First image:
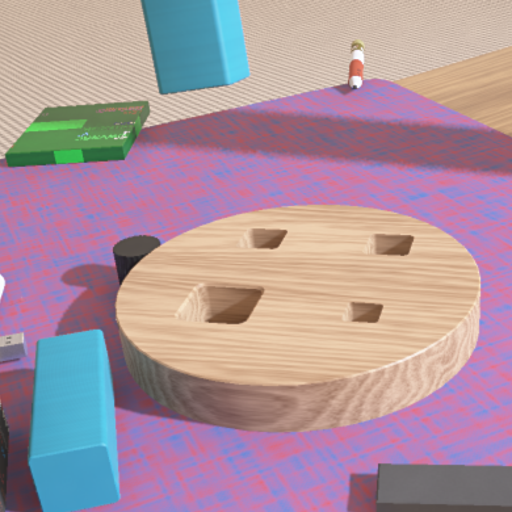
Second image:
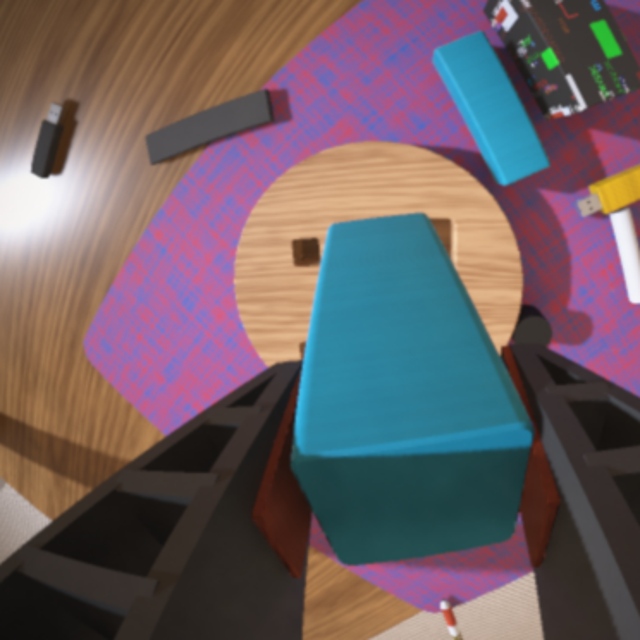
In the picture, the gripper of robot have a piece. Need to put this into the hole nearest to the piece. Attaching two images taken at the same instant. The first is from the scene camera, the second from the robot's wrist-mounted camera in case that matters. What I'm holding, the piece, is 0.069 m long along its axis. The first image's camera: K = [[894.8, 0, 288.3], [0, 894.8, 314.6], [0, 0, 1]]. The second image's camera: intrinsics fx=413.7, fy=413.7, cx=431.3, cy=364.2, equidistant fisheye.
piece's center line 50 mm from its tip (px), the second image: [403, 401]
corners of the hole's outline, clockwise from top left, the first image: [199, 283], [264, 287], [243, 323], [174, 318]
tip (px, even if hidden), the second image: [382, 262]
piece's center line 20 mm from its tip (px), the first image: [193, 19]
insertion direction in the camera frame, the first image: [0.08, 0.86, 0.51]
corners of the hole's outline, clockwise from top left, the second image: [394, 219], [454, 218], [454, 276], [395, 276]

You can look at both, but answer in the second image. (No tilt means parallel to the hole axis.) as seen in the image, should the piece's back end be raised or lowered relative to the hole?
it should be raised.

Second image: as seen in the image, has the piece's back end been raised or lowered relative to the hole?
it's been lowered.
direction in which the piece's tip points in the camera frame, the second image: [-0.16, -0.60, 0.78]
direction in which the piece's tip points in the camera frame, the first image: [0.16, 0.93, 0.33]

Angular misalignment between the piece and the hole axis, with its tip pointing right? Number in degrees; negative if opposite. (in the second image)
-7
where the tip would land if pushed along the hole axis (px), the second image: [398, 217]
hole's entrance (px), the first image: [220, 302]
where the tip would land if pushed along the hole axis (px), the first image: [237, 324]
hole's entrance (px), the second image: [424, 247]

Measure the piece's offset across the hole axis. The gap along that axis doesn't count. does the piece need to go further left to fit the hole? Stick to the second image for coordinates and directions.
no

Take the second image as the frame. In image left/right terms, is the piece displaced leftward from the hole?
Yes
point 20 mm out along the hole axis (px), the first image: [213, 256]
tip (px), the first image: [206, 85]

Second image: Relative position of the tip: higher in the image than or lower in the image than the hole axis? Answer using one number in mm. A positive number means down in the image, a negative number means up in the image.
-14.5

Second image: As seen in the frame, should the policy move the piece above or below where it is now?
Below

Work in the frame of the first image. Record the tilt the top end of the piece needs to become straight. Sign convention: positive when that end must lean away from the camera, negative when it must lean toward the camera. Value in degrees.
-12°

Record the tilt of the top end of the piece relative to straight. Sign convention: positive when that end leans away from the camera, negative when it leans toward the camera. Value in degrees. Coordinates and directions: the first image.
12°
